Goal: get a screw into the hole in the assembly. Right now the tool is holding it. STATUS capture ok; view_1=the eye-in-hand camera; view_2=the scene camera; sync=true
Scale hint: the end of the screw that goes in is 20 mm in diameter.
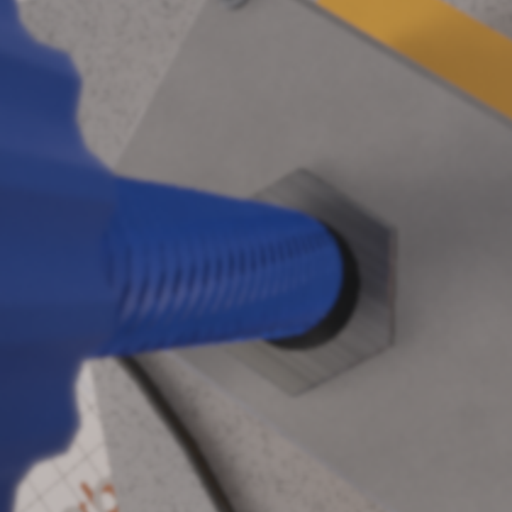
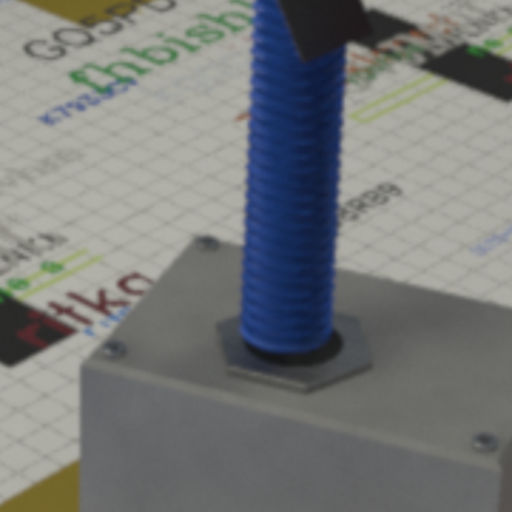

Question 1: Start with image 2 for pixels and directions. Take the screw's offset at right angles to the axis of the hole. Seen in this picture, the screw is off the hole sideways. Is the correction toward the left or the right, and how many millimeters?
Toward the right, 1.7 mm
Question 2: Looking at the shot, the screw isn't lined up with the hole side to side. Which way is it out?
Left
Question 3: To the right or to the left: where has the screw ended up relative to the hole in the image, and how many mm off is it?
To the left, 1.7 mm
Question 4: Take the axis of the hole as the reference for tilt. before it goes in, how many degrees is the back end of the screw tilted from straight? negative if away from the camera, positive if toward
-2°
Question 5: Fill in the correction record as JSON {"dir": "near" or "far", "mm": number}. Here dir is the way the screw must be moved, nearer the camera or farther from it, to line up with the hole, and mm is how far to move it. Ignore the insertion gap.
{"dir": "near", "mm": 1.4}
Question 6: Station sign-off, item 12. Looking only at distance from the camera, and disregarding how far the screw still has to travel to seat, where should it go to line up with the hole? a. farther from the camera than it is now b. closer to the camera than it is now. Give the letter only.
b
